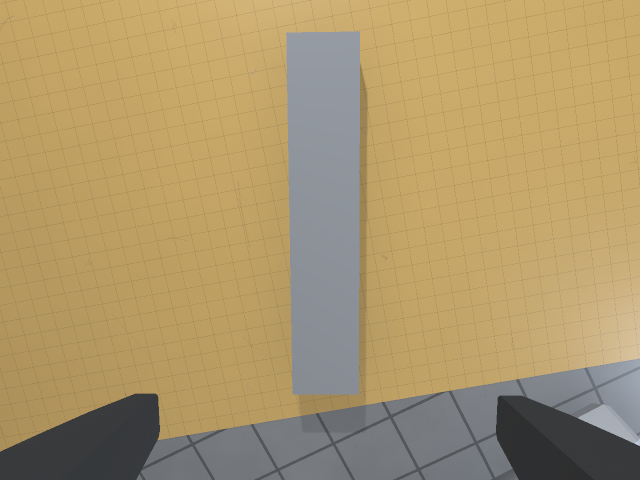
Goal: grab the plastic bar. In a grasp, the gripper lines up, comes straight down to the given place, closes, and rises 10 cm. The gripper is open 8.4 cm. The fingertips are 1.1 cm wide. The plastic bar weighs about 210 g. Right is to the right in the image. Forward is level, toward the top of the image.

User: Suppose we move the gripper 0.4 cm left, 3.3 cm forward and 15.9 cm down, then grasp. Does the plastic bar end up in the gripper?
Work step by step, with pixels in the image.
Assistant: Open fingertips: [249, 222] and [391, 222]
Their height above the table: 2.0 cm
Way in: clear.
The fingers overlap it by 0.8 cm from their tips.
Width at the pads: 3.9 cm
Once gripped, the pads press on it head-on.
Weight: about 210 g
Center of mass: [324, 220], 0.0 cm horizontally from the middle of where it's gripped
The pads can hold that.
Answer: Yes

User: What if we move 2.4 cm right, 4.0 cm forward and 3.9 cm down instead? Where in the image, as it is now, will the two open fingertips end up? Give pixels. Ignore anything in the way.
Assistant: [270, 237] and [531, 237]

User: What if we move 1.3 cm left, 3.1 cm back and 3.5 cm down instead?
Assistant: [162, 445] and [411, 447]

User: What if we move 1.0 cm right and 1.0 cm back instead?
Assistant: [198, 449] and [533, 451]

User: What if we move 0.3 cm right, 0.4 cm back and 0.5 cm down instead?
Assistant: [179, 418] and [502, 420]

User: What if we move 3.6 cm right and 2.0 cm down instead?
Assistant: [305, 379] and [594, 380]
